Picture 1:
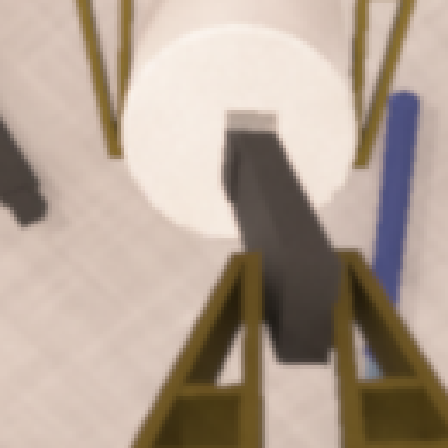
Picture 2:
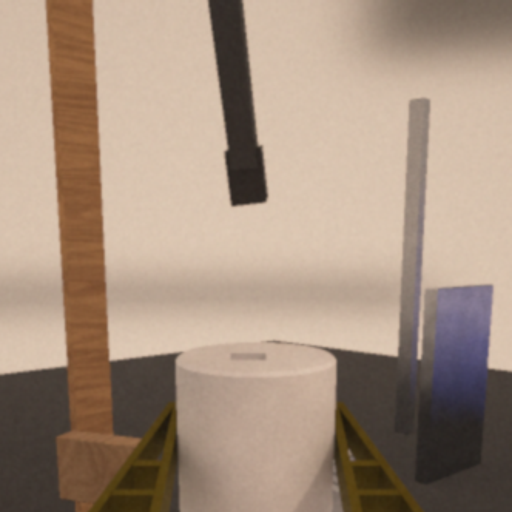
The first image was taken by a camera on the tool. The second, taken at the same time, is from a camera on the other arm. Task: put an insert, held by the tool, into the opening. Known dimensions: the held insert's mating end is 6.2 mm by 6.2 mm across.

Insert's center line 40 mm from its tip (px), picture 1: (296, 282)
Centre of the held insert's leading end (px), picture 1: (248, 154)
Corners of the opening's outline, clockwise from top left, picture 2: (231, 352), (265, 352), (266, 359), (229, 359)
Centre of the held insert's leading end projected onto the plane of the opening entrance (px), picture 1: (249, 63)
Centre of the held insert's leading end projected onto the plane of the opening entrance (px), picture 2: (250, 367)
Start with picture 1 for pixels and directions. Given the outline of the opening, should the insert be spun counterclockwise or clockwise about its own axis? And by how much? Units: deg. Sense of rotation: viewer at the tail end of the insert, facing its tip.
Counterclockwise, 4°
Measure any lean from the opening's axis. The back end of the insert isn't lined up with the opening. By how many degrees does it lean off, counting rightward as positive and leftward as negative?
+7°
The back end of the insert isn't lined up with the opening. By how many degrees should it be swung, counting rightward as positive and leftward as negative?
-7°
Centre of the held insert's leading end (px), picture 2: (250, 202)
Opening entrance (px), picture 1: (251, 134)
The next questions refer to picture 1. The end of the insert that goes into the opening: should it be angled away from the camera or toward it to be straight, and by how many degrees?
Toward the camera, 7°
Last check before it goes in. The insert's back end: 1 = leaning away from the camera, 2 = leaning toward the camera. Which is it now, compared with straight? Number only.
2
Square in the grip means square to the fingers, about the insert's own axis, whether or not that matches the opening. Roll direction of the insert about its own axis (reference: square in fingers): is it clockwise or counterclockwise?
Clockwise
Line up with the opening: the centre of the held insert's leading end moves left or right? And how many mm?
Right, 0.3 mm
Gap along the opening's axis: 29.5 mm
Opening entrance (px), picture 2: (248, 356)
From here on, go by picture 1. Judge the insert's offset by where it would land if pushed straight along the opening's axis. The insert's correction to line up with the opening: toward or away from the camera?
Away
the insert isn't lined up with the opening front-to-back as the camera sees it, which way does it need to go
back, away from the camera
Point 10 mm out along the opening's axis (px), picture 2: (247, 306)
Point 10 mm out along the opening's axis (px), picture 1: (250, 165)
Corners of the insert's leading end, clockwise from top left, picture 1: (224, 127), (276, 131), (271, 181), (219, 178)
